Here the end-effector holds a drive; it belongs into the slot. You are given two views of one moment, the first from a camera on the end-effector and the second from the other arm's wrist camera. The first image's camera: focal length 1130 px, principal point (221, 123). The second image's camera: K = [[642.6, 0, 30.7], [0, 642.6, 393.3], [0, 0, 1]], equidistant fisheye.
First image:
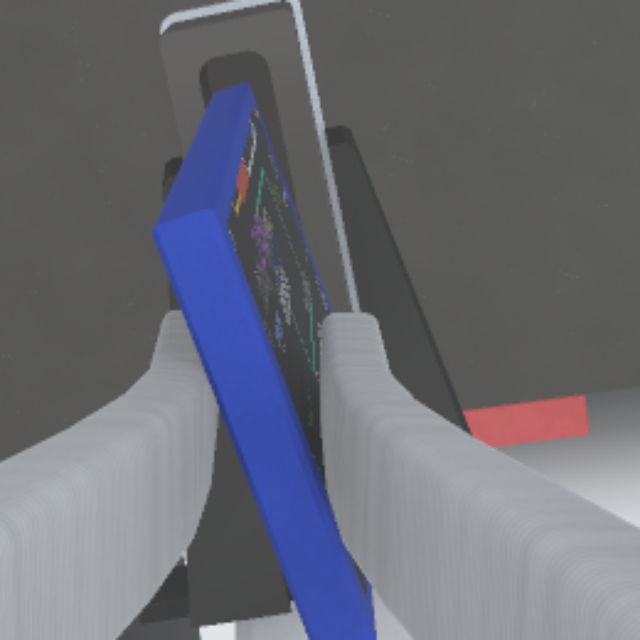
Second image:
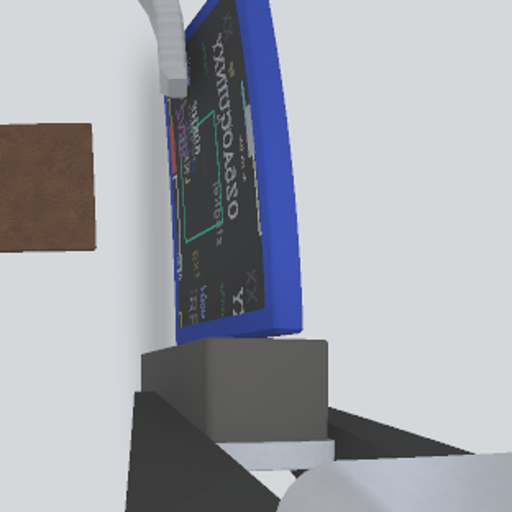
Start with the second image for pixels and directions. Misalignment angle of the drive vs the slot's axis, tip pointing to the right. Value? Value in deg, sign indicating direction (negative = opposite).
1

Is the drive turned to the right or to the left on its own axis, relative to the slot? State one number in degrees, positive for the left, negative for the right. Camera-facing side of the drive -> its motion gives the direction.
-8

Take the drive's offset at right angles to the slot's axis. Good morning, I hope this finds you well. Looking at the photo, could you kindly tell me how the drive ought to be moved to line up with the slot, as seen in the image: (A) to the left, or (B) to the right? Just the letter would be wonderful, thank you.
A

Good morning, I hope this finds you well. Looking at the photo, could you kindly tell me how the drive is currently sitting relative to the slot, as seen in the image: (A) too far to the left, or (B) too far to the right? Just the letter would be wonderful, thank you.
B

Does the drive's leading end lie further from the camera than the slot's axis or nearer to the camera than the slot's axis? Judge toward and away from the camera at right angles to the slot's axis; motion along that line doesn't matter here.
nearer

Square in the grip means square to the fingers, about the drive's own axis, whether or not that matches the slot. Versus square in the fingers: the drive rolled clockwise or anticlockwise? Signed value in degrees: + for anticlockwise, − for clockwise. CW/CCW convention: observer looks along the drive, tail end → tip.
20
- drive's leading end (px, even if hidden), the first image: (280, 226)
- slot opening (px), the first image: (263, 214)
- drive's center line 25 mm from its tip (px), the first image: (278, 270)
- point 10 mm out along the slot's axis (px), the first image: (262, 229)
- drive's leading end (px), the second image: (230, 341)
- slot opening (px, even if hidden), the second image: (216, 348)
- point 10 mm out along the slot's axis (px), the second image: (215, 306)
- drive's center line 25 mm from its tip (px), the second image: (226, 236)
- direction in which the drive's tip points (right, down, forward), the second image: [0.01, 1.00, 0.02]
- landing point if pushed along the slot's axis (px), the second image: (230, 347)
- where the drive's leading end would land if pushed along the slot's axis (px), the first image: (280, 224)

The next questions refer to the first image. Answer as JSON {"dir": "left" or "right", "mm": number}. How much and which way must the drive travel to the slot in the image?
{"dir": "left", "mm": 3.3}

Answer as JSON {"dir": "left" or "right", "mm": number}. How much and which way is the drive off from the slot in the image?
{"dir": "right", "mm": 3.3}
